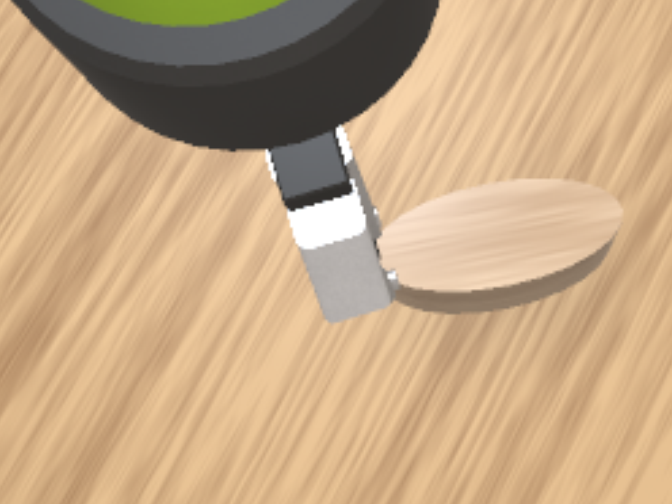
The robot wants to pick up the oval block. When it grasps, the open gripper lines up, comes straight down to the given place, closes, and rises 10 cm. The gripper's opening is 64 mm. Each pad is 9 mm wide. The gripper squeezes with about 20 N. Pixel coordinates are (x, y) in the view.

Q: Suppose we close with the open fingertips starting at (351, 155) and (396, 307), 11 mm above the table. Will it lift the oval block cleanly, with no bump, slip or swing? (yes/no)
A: no
